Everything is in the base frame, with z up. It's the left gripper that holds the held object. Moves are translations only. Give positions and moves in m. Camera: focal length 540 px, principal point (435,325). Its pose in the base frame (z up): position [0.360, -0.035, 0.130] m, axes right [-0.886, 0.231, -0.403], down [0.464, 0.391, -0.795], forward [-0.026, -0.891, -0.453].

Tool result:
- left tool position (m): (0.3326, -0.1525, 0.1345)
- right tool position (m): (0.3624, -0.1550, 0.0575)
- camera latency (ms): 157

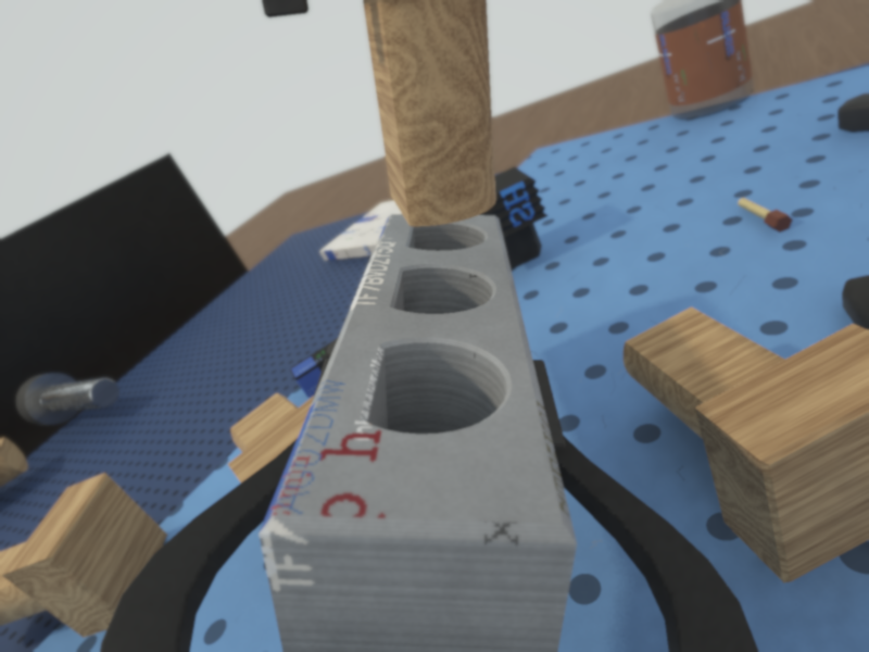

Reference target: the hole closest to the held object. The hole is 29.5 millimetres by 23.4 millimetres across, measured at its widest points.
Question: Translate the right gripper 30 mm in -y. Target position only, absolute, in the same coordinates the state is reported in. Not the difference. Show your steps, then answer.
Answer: Now at (0.3624, -0.1550, 0.0575)
Move by (0.0000, -0.0300, 0.0000)
x: 0.3624 + 0.0000 = 0.3624
y: -0.1550 - 0.0300 = -0.1850
z: 0.0575 + 0.0000 = 0.0575
Answer: (0.3624, -0.1850, 0.0575)
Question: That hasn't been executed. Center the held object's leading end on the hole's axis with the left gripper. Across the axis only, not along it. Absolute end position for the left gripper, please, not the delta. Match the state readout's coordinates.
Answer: (0.3326, -0.1526, 0.1345)
